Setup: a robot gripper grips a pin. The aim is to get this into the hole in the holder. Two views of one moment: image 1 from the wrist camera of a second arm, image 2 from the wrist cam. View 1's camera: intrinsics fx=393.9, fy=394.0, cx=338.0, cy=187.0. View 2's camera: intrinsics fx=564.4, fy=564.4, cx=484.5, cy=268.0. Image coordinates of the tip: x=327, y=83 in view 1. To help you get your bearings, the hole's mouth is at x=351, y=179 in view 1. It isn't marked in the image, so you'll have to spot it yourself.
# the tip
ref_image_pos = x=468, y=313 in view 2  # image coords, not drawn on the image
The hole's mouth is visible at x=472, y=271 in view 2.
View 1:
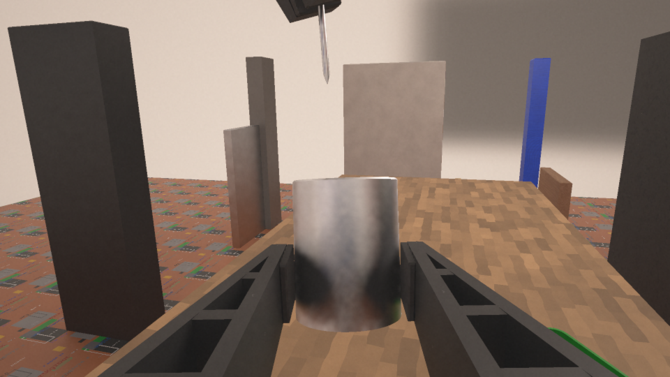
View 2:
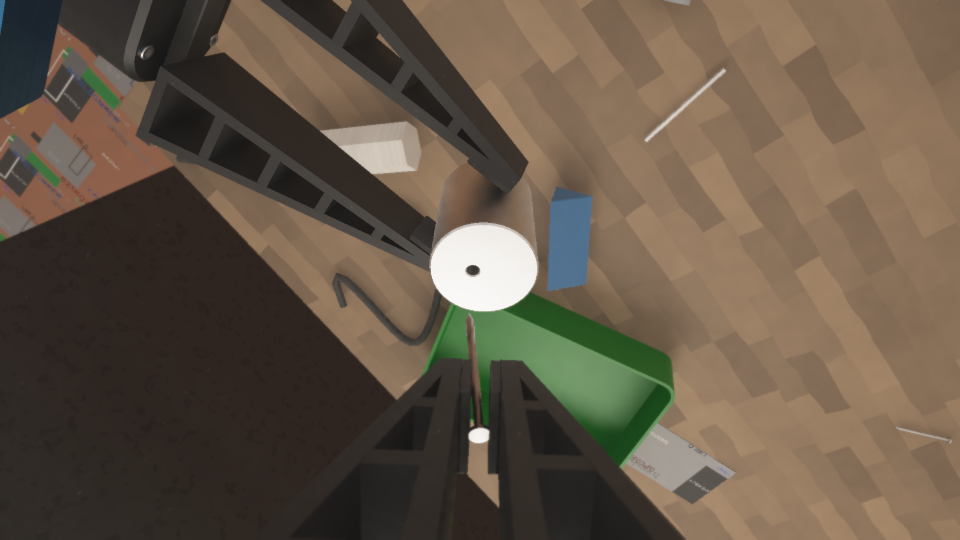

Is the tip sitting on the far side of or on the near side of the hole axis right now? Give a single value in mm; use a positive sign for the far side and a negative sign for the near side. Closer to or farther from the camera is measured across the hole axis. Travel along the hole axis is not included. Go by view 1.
-4

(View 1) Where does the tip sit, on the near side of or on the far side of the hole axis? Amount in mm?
4 mm to the near side

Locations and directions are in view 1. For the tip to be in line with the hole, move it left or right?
Right

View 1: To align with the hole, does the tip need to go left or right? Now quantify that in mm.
6 mm right

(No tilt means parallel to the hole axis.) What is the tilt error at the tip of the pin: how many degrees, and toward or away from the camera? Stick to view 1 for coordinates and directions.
5° toward the camera

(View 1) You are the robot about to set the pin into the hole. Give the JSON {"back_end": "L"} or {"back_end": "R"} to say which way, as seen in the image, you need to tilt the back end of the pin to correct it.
{"back_end": "R"}

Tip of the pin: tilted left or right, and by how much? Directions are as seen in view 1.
Right by 3°
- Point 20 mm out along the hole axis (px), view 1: x=349, y=113
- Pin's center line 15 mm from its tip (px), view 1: x=323, y=35
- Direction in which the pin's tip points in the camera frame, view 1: [0.08, 0.99, -0.10]
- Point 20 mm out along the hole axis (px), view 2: x=470, y=315
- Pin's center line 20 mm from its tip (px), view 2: x=474, y=373
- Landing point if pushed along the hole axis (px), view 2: x=472, y=249
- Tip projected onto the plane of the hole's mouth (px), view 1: x=330, y=179
